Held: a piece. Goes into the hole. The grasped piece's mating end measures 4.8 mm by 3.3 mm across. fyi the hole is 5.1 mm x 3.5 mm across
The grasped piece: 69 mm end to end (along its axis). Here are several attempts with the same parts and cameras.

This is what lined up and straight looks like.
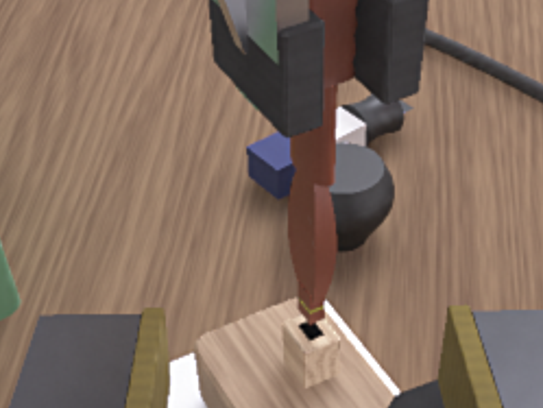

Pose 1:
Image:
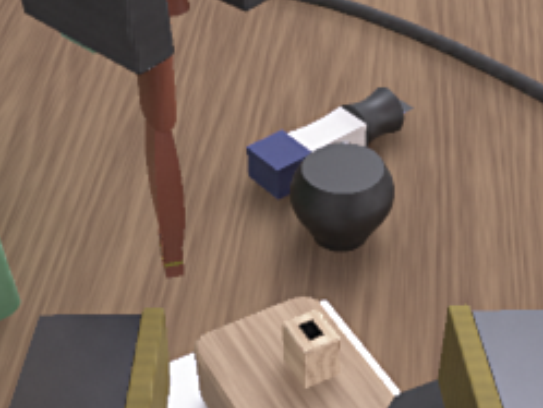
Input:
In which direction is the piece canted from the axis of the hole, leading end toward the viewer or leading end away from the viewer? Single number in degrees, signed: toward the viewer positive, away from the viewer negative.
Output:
-5

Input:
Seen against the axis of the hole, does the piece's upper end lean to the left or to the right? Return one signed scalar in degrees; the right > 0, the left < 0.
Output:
3

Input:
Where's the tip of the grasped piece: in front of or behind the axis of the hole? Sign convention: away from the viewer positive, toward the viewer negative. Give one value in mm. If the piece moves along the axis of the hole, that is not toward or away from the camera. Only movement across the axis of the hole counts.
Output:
-1.6
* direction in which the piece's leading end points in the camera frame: [-0.02, 0.56, 0.83]

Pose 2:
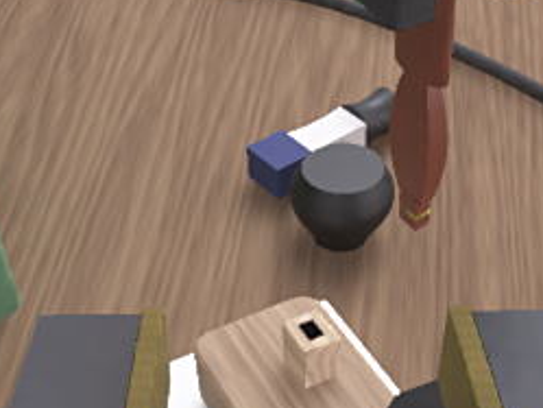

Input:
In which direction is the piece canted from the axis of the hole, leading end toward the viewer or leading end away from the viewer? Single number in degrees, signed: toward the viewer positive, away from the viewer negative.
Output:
-8

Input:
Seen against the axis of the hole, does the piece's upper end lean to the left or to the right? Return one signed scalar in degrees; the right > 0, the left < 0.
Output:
-3

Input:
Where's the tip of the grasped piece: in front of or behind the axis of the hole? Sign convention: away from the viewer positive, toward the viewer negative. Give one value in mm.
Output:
12.6
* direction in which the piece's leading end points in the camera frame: [0.11, 0.51, 0.85]

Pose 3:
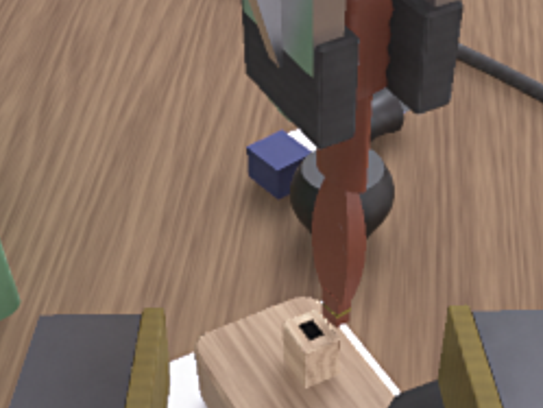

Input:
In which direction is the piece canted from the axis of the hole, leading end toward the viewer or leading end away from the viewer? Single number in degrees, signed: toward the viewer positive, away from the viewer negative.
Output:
0

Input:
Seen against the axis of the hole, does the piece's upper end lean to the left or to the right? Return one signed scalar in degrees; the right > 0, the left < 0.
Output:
0

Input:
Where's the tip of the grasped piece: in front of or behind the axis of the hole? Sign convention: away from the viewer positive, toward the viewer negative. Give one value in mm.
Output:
2.1
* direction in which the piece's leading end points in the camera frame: [0.04, 0.62, 0.78]

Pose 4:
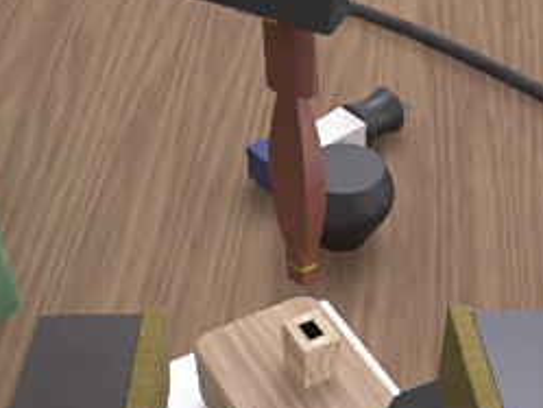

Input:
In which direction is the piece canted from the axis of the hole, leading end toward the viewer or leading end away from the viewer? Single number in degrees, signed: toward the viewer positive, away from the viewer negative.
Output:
14

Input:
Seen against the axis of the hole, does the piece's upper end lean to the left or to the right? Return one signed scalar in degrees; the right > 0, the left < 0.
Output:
-3

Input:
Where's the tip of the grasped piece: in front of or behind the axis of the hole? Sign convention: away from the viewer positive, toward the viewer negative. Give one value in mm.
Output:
-2.7
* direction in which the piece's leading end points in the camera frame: [0.08, 0.79, 0.61]

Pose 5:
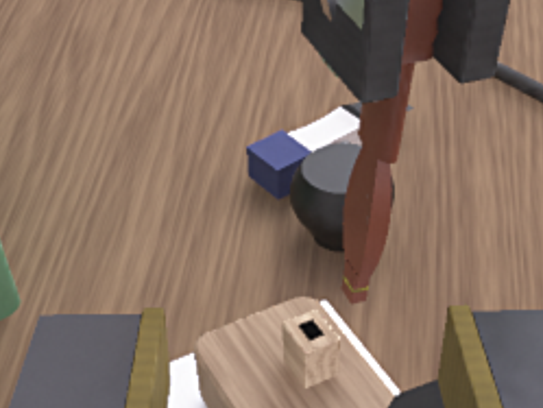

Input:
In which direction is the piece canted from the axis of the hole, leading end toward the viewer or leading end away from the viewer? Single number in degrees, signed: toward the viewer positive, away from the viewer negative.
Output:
3

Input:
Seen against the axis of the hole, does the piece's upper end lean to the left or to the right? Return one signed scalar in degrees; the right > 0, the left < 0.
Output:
5

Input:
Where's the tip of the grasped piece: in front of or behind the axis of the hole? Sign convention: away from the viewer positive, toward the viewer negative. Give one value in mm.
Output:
7.6
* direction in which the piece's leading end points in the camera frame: [-0.04, 0.65, 0.76]

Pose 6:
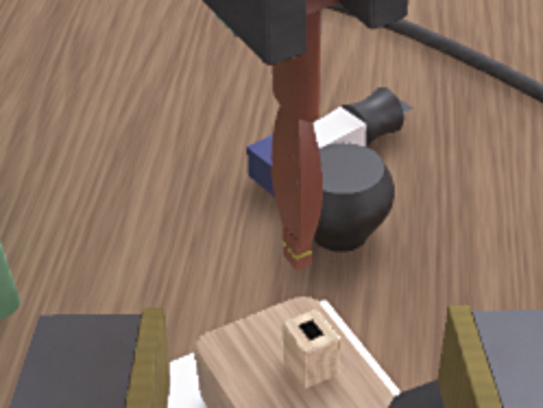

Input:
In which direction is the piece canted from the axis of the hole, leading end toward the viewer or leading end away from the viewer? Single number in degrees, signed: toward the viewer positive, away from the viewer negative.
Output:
-2

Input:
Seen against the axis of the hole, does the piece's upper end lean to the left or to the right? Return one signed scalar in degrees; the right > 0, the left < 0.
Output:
0

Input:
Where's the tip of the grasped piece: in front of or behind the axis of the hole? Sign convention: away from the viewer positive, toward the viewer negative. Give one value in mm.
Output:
3.7
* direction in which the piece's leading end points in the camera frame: [0.04, 0.59, 0.81]

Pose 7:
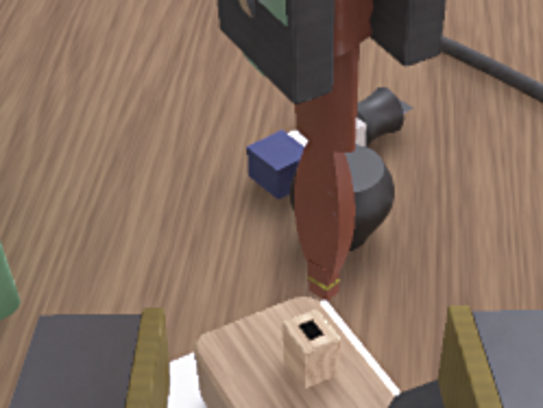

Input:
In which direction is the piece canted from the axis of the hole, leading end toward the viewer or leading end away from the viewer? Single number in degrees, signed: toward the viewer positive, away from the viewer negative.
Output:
0

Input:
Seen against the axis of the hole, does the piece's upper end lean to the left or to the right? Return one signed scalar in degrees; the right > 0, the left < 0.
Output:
0

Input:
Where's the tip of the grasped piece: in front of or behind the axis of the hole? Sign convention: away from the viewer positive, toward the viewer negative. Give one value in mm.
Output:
0.9
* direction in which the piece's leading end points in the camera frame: [0.05, 0.62, 0.79]
